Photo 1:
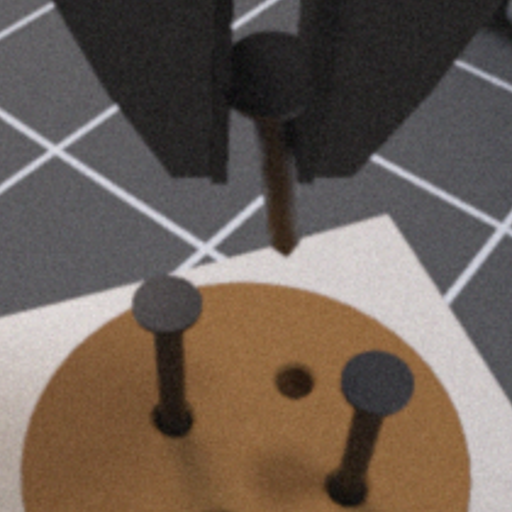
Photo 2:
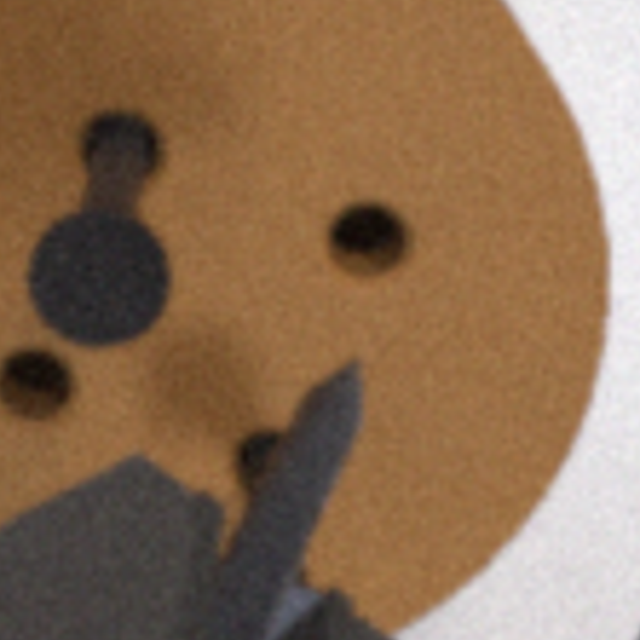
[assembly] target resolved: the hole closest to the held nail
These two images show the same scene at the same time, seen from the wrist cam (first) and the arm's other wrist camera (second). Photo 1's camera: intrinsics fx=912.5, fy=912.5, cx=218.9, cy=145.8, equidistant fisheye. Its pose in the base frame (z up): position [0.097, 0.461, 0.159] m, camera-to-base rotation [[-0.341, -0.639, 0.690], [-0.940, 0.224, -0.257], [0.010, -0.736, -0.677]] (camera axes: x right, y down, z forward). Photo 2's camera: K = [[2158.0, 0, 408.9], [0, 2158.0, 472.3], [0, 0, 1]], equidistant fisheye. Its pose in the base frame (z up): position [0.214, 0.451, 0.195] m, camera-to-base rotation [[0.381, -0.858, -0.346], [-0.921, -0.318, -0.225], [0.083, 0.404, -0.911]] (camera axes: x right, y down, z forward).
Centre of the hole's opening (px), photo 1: (295, 381)
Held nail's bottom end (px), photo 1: (286, 255)
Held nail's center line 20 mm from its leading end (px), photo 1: (280, 194)
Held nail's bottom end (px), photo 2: (356, 361)
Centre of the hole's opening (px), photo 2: (367, 244)
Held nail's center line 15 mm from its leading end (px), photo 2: (295, 487)
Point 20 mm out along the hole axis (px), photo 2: (385, 330)
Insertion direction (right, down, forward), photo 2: [-0.08, -0.40, 0.91]
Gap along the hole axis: 32 mm
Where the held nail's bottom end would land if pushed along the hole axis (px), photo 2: (331, 217)
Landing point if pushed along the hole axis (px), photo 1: (273, 382)
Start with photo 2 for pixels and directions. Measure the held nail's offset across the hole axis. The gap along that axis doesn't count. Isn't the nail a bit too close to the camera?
Yes
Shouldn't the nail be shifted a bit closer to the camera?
No
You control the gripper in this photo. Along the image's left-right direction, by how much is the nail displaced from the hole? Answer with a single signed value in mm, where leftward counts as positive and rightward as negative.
+2 mm
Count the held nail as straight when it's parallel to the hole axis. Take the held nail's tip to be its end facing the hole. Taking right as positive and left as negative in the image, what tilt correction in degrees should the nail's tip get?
-19°
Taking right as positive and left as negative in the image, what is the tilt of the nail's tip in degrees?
19°
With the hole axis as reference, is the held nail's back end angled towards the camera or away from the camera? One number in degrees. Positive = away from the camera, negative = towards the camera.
7
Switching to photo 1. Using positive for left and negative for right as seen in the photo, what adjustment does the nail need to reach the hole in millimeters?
-4 mm
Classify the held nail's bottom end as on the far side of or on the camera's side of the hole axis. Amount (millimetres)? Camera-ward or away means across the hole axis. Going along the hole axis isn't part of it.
1 mm to the camera's side
